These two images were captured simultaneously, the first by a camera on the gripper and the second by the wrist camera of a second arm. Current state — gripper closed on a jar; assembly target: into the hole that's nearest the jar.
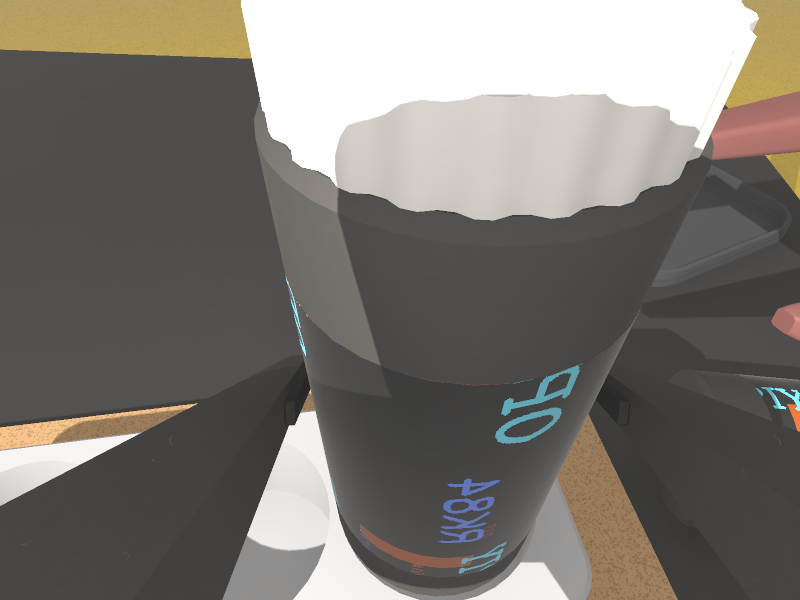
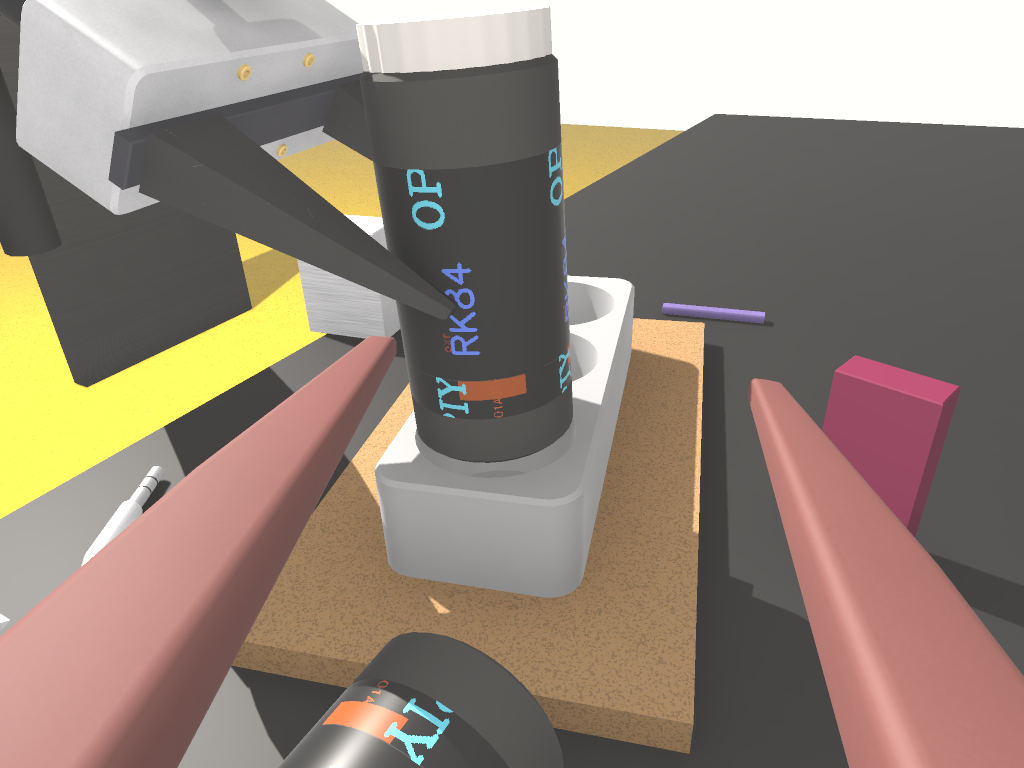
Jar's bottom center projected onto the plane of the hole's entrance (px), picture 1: (433, 495)
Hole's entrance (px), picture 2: (495, 430)
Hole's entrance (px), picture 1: (437, 494)
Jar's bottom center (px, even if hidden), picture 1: (433, 490)
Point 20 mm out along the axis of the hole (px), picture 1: (439, 461)
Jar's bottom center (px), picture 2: (495, 421)
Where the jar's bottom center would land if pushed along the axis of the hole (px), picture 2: (495, 428)
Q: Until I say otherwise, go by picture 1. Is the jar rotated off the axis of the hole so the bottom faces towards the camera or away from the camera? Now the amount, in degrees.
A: 3° away
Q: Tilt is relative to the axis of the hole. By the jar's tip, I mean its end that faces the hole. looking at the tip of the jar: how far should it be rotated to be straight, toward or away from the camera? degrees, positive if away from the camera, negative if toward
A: -3°
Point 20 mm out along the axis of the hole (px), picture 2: (493, 384)
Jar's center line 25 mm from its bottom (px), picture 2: (489, 362)
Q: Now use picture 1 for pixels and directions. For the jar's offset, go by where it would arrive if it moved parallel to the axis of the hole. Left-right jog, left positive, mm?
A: -1.2 mm
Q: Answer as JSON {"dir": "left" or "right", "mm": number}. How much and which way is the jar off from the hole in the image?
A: {"dir": "left", "mm": 1.2}
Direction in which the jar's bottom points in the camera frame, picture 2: [0.08, 0.87, 0.48]
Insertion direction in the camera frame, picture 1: [0.01, 0.72, 0.69]
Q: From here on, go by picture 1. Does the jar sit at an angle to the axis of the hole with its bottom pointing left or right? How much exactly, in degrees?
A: 1° left
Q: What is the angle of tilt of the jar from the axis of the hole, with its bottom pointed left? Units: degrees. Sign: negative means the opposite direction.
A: 1
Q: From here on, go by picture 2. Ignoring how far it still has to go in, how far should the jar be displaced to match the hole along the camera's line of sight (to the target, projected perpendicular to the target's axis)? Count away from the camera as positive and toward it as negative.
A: -1.4 mm
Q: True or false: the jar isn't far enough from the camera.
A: False
